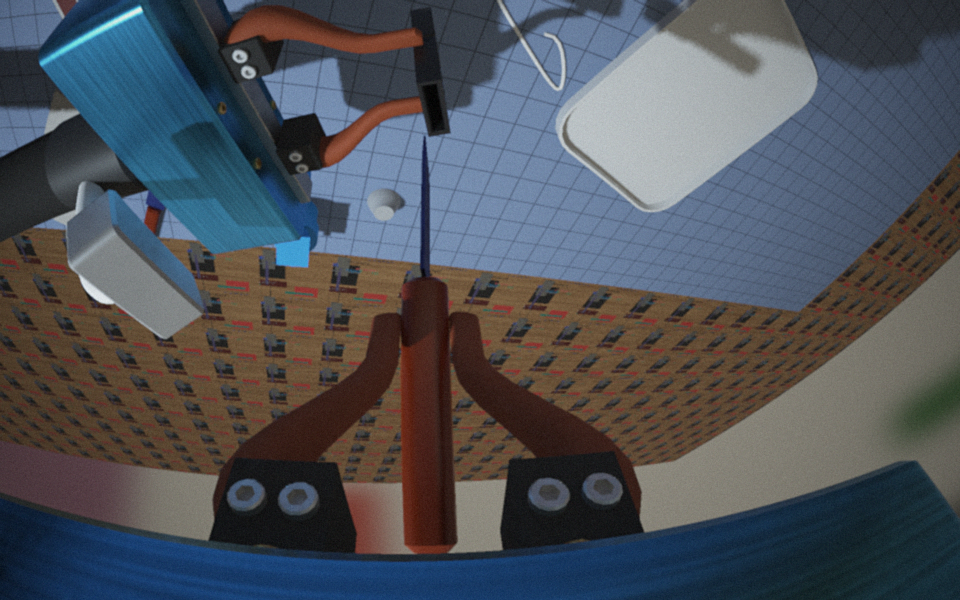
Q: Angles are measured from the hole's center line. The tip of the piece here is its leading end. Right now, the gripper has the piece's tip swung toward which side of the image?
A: Right

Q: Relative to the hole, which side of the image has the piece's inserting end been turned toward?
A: Right

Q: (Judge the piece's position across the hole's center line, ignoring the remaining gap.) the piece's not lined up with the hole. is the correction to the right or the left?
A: to the right

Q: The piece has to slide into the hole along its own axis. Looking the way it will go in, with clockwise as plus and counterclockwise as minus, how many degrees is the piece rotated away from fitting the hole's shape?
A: +5°

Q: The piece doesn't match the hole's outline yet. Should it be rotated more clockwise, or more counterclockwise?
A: It should be rotated more counterclockwise.

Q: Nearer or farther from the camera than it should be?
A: nearer

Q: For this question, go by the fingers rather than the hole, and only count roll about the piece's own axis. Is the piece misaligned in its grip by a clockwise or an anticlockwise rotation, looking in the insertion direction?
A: Anticlockwise

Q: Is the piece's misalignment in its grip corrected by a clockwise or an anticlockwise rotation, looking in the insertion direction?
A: Clockwise
